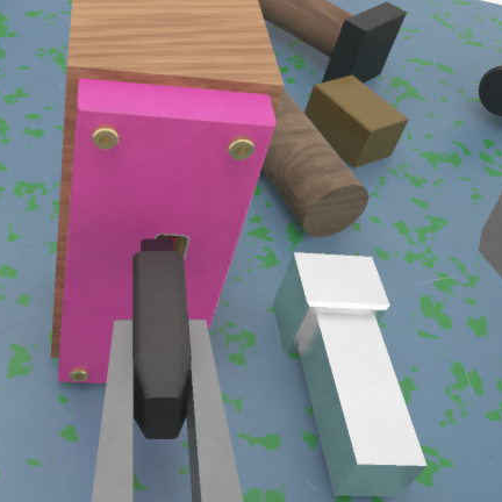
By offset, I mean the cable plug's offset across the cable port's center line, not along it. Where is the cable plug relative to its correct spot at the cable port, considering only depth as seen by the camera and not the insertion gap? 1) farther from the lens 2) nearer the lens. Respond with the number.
2
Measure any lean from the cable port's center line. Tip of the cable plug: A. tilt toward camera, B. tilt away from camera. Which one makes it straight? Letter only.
A
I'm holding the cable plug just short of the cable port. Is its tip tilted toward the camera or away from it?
Away from the camera.
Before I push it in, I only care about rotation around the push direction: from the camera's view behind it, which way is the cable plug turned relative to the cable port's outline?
Counterclockwise
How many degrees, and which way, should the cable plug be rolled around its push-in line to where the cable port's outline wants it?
7° clockwise.
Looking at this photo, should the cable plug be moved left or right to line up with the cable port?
It should be moved right.
